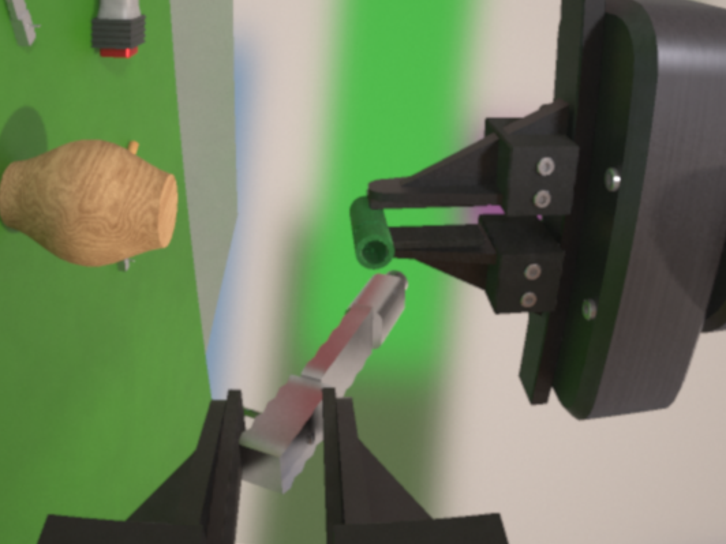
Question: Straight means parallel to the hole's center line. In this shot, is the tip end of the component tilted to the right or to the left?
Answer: It's tilted to the right.
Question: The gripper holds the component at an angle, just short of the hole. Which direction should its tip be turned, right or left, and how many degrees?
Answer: Left, 25 degrees
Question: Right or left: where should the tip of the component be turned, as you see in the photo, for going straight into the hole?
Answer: left
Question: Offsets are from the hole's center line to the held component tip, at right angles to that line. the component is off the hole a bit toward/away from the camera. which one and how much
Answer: away, 2.1 mm
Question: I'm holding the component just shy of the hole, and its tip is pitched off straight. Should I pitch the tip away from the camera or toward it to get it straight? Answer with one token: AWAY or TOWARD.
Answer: TOWARD
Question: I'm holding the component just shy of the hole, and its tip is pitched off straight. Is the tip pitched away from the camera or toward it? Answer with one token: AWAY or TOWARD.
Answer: AWAY
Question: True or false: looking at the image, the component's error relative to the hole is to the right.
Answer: True
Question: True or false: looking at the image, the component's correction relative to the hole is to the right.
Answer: False
